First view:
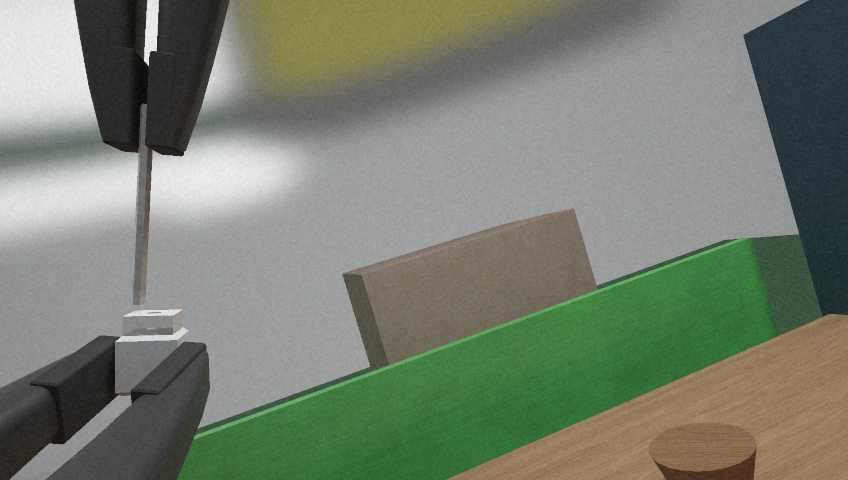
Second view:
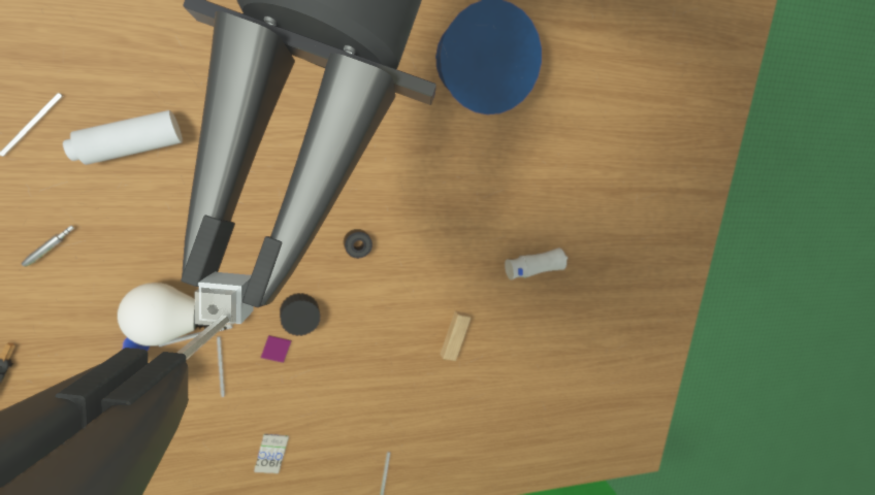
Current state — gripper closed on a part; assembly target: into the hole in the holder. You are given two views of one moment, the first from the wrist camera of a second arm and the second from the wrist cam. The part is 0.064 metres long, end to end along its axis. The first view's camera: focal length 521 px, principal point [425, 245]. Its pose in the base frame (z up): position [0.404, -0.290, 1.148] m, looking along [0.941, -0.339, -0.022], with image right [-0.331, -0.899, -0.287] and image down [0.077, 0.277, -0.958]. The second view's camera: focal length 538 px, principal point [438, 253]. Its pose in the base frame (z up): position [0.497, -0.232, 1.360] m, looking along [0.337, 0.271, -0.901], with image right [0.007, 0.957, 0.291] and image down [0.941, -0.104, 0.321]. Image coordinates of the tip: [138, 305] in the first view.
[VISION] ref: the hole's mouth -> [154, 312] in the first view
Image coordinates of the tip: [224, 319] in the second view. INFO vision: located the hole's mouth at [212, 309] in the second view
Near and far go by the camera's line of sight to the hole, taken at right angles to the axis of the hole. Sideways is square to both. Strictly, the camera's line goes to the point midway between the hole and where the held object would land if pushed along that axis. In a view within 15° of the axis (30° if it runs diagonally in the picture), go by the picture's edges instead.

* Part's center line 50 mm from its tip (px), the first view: [145, 148]
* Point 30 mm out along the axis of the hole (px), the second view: [177, 340]
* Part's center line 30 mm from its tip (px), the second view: [187, 351]
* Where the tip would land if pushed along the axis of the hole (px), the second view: [226, 317]
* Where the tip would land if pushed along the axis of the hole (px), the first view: [138, 311]
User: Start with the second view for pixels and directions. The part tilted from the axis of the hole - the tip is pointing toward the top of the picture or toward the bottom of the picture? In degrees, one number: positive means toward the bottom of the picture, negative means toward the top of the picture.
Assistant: +1
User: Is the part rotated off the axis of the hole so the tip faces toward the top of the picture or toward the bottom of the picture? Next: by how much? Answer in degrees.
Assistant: Down, 1°
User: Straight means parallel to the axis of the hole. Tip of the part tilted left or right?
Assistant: Right
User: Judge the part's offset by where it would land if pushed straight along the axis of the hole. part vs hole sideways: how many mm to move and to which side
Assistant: 5.1 mm, left
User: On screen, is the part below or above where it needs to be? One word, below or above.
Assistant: below
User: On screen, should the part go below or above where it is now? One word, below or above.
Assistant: above
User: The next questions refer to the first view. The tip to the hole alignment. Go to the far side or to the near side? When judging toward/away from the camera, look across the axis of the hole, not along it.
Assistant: Near side
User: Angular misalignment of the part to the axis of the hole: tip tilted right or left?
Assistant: Left
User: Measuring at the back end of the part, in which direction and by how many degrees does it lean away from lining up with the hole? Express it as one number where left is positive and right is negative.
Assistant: -2°
